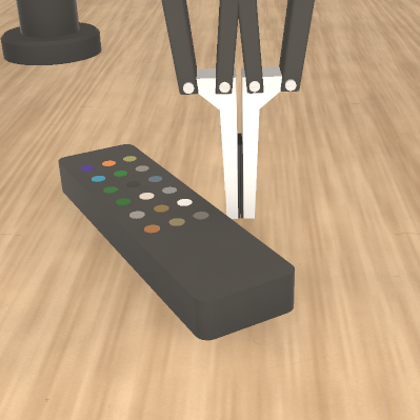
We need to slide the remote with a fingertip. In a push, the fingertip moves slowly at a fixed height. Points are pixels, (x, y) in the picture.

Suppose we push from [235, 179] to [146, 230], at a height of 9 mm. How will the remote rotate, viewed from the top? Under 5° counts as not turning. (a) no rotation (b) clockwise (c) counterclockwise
a
